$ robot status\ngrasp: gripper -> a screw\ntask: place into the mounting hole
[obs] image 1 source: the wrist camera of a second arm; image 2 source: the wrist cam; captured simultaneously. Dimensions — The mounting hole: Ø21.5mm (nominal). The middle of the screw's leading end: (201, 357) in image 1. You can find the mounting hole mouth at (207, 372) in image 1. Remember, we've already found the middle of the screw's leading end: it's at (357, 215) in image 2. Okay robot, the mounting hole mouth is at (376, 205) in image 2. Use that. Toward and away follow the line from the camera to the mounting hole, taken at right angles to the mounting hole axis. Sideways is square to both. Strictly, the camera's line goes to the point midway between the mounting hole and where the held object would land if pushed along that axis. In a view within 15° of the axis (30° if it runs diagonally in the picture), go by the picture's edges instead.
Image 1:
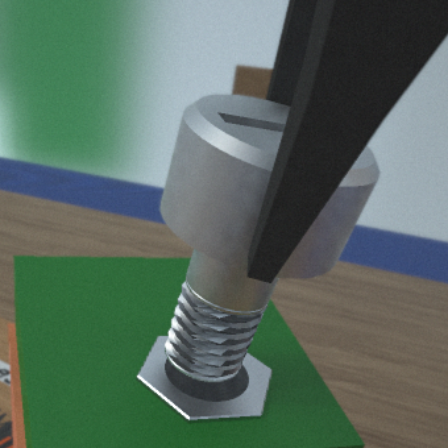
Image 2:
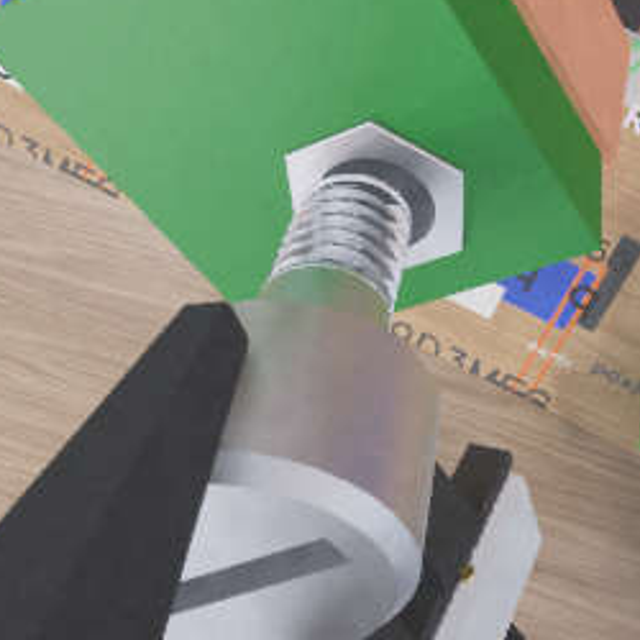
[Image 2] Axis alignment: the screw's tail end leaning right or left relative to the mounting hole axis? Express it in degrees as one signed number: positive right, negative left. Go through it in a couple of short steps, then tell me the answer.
Tip at (357, 215)
50 mm back along its center line: (252, 530)
If it were straight, that would be at (218, 534)
The difference has a component of 30.2 px right
At about 9.13 px/mm, that's 30.2 / 9.13 = 3.3 mm
Its tail end leans asin(3.3 / 50) = 4° that way, so its tip points left
=> 4
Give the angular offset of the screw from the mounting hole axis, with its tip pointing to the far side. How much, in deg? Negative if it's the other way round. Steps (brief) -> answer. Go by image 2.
If it were straight, the screw would be seen about 47° from end-on
It's seen about 44° from end-on
Its tail end leans 47 - 44 = 3° to the near side, so its tip points to the far side
=> 3
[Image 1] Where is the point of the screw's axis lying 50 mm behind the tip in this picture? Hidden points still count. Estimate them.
(276, 154)
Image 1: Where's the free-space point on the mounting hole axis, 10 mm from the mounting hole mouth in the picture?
(215, 340)
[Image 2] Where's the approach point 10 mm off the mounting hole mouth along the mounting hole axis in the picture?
(358, 248)
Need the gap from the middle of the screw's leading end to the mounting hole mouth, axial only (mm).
3.4 mm
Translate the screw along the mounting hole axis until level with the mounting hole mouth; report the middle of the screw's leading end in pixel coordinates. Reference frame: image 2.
(363, 201)
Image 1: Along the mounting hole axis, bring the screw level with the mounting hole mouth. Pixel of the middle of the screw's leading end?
(199, 368)
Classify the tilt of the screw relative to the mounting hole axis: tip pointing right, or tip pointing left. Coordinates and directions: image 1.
left
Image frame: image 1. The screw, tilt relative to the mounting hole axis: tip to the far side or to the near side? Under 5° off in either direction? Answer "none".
none
